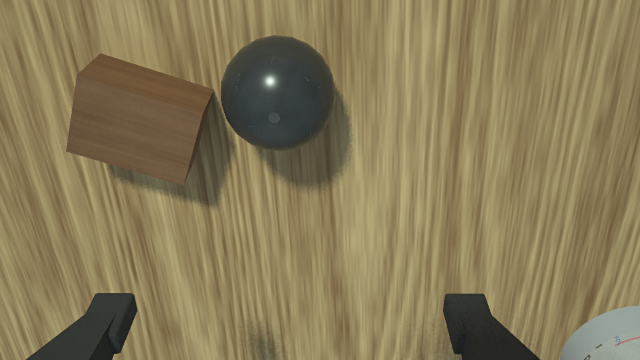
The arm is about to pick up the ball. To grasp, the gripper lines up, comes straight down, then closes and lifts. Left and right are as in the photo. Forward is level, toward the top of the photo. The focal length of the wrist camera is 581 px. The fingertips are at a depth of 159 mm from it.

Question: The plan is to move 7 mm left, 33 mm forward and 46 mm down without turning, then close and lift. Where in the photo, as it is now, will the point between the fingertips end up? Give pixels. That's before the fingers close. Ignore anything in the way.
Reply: (271, 122)

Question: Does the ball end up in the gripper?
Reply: No.

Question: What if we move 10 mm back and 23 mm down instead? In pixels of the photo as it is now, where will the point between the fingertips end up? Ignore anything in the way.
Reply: (294, 277)

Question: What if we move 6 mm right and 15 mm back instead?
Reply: (310, 342)

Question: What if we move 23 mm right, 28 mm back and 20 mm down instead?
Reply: (364, 324)

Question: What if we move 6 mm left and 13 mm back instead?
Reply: (268, 337)

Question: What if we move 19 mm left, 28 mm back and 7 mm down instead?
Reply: (231, 356)

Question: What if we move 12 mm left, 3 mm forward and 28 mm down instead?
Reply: (256, 232)

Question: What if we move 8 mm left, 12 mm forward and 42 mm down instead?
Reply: (270, 185)
